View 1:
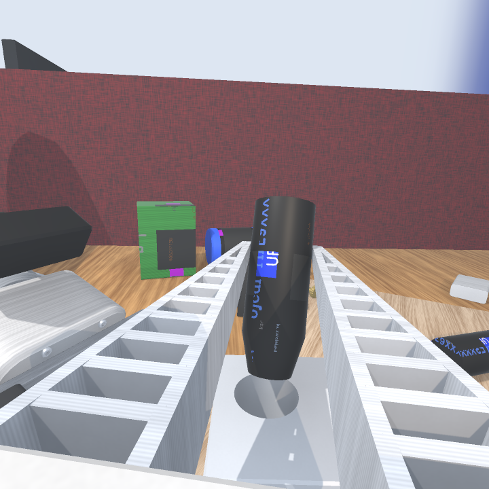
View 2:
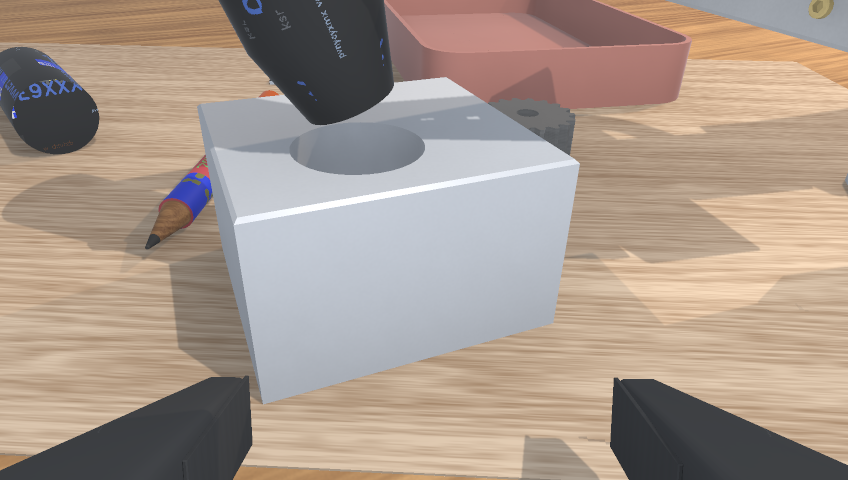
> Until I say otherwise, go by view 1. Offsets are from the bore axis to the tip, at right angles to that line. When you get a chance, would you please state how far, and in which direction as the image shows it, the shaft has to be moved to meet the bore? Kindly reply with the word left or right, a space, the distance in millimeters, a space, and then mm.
left 0.9 mm
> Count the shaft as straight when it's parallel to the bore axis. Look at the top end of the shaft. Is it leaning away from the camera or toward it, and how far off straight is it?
Away from the camera, 21 degrees
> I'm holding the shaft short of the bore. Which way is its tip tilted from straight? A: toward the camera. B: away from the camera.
A
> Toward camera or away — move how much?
1.0 mm toward the camera.
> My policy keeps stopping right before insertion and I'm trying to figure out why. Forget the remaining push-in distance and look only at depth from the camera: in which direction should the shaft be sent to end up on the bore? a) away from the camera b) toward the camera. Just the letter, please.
b
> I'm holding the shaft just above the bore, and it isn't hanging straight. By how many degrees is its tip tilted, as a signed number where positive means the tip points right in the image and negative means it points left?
-2°
